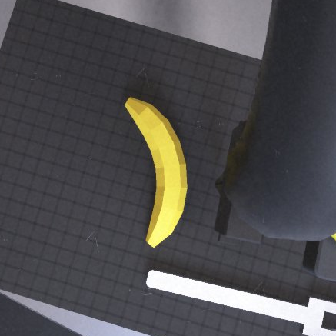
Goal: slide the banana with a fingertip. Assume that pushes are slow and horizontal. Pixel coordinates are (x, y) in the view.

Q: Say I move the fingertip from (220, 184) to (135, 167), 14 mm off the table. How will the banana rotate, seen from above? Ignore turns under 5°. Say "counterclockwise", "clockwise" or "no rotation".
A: clockwise
